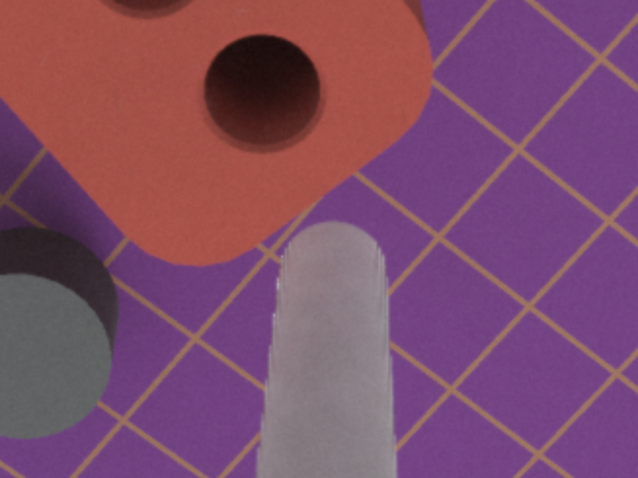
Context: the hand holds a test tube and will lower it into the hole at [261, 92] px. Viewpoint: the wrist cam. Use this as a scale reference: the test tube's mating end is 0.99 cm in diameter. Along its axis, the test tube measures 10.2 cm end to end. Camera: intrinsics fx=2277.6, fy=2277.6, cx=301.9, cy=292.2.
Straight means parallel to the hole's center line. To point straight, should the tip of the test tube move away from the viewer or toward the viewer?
toward

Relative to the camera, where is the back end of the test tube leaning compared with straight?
Toward the camera

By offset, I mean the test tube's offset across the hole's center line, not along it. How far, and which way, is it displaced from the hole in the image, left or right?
6.5 mm right

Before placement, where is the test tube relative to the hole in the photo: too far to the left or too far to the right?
It's too far to the right.

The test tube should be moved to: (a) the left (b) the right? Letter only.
a

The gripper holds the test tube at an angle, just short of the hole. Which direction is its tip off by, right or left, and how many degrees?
Right, 2 degrees

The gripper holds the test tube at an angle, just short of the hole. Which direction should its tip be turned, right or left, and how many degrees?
Left, 2 degrees

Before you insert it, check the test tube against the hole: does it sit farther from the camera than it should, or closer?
Farther

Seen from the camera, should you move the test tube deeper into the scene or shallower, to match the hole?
Shallower
